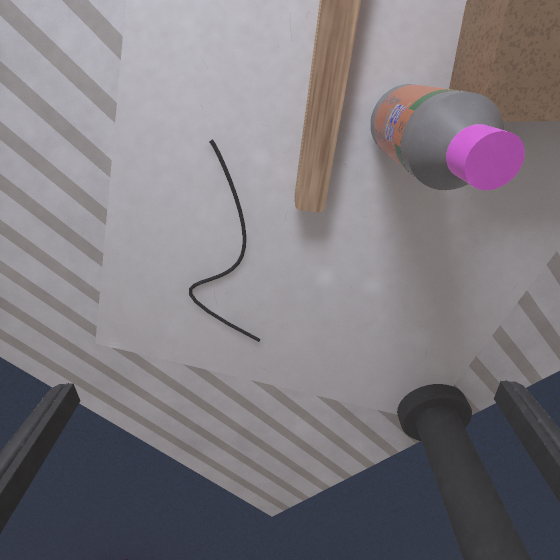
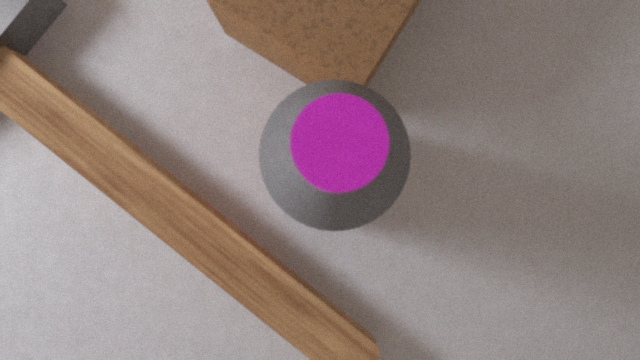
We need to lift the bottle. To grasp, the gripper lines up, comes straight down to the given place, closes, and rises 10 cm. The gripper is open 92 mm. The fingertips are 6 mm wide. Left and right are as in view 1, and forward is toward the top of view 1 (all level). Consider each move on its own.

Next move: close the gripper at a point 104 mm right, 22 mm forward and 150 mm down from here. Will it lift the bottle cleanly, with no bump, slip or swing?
Yes.

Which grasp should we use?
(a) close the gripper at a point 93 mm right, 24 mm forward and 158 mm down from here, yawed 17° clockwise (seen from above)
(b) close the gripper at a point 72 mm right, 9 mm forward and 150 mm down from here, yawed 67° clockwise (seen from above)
(a)
